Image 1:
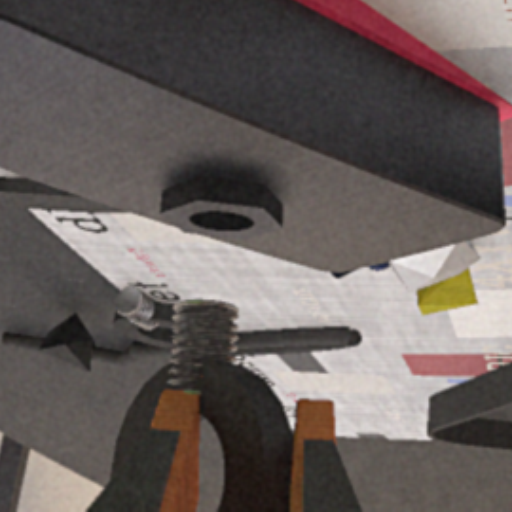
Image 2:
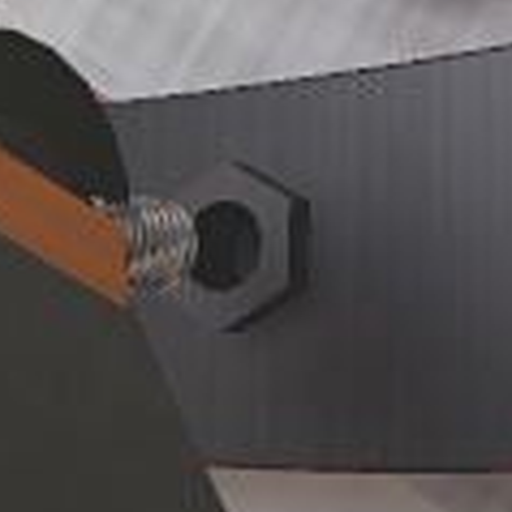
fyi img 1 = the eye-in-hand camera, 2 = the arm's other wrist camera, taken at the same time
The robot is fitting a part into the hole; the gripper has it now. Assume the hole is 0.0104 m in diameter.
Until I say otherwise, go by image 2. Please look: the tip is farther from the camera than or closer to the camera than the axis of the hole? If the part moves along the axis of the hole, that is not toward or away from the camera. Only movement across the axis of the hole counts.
Closer
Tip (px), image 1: (206, 306)
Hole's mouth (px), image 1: (221, 221)
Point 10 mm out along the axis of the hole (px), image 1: (216, 282)
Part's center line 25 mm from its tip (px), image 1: (197, 471)
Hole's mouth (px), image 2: (221, 246)
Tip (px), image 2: (159, 246)
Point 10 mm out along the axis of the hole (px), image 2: (166, 238)
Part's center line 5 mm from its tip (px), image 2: (128, 243)
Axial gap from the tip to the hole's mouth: 14.5 mm
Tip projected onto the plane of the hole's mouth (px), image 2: (241, 256)
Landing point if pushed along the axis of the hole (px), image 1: (214, 215)
